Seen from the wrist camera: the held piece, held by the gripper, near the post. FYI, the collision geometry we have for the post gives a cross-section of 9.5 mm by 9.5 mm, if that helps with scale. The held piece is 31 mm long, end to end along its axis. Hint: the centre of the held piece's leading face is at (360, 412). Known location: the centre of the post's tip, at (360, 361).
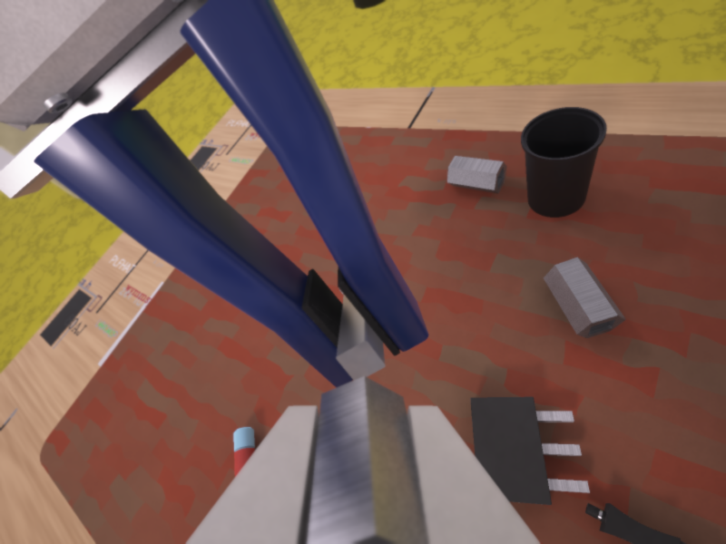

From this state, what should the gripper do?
Swing the held piece's tail end 2.3° left, pivoting on its leading end. Roll it 7.8° counterclockwise, as seen from its tail end. Then slide it straight on.
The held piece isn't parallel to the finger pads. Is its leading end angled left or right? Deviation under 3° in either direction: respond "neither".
neither
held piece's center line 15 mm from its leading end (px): (363, 476)
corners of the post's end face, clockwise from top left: (335, 357), (366, 340), (386, 366), (355, 382)
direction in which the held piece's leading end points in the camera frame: [-0.04, -0.38, 0.92]
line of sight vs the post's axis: 35.8°
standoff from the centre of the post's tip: 17.8 mm
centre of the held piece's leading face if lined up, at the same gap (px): (360, 412)
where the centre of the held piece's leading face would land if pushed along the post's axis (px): (361, 362)
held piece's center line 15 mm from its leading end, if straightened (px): (360, 476)
